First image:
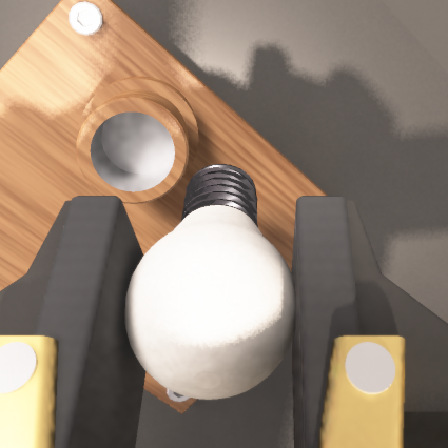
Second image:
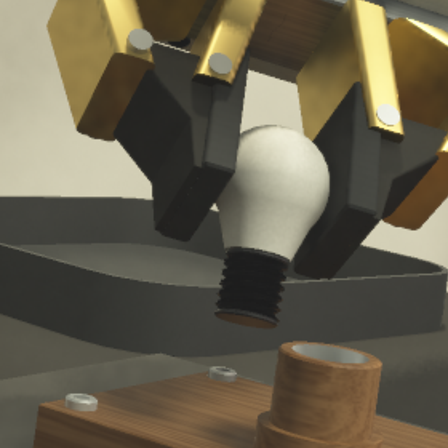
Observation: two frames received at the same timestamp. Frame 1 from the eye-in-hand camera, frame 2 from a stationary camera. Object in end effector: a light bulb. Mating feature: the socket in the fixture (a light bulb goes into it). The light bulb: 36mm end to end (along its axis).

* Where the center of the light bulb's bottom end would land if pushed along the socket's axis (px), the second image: [243, 337]
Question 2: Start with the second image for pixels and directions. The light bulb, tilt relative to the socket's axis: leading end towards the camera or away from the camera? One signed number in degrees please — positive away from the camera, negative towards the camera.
-19
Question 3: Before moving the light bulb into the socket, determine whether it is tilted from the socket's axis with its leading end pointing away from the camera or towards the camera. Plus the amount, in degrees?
19 degrees towards
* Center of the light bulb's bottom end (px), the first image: [222, 192]
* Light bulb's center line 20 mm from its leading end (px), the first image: [215, 276]
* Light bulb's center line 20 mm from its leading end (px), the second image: [265, 212]
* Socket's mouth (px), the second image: [330, 353]
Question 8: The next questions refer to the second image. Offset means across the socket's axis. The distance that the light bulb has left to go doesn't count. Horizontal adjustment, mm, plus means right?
15.6 mm
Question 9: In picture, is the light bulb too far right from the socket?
No
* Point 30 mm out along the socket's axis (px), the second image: [354, 184]
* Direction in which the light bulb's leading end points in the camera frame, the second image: [-0.19, 0.93, -0.30]
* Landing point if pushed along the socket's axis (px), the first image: [220, 187]
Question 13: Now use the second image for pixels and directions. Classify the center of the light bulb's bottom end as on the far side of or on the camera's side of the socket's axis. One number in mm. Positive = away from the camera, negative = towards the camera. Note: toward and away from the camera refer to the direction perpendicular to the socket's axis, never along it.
2.8
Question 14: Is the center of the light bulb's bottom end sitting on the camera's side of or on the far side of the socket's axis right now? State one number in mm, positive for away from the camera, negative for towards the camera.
2.8
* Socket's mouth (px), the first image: [133, 152]
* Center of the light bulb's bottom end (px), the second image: [245, 321]
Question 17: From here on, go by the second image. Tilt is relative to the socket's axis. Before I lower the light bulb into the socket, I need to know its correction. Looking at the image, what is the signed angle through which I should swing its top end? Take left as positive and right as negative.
2°
